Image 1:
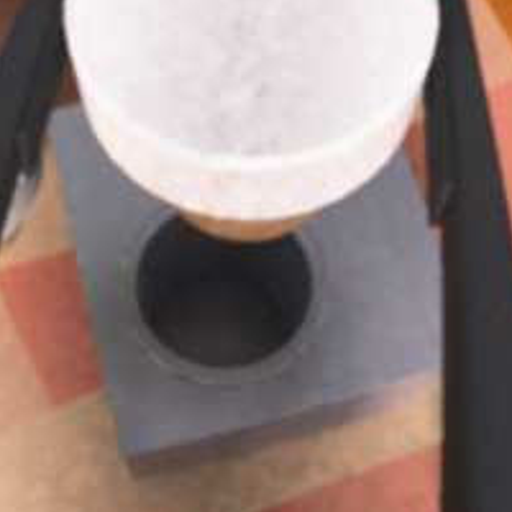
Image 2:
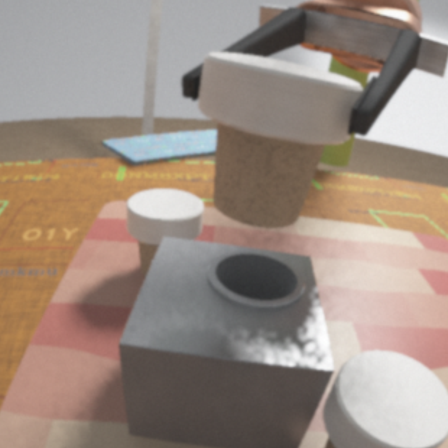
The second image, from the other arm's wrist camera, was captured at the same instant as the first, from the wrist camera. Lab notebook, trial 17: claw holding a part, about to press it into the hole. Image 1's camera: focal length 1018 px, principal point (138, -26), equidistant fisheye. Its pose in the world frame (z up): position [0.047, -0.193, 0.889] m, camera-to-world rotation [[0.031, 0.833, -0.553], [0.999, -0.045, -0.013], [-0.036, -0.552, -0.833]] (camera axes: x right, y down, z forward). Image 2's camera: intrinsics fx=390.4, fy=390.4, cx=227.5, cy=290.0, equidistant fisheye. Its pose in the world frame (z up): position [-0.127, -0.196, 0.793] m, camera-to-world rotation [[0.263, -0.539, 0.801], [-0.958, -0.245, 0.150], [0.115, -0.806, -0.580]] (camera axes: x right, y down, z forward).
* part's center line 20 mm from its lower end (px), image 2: (268, 146)
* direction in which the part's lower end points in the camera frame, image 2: [-0.15, 0.78, 0.61]
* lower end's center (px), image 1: (247, 157)
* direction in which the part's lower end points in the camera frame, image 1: [0.08, 0.58, 0.81]
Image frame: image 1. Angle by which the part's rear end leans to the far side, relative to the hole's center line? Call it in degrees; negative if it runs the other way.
+1
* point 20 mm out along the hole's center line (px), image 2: (265, 227)
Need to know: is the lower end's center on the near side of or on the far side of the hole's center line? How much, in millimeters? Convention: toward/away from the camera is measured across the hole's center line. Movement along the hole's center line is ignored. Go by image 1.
11.1 mm to the far side
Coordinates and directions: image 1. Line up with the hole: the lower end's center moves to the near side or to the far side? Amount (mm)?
11.1 mm to the near side
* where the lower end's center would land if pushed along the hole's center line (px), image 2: (242, 288)
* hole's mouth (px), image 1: (224, 282)
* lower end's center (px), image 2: (256, 206)
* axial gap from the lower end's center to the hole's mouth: 31.8 mm
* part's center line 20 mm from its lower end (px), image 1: (249, 95)
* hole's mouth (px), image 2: (256, 275)
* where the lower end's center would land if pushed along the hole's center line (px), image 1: (237, 225)
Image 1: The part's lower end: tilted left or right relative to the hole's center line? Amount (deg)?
3° right
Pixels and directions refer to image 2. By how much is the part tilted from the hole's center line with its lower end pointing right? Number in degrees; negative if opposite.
-2
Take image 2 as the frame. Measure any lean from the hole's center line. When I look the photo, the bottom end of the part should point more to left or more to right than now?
right
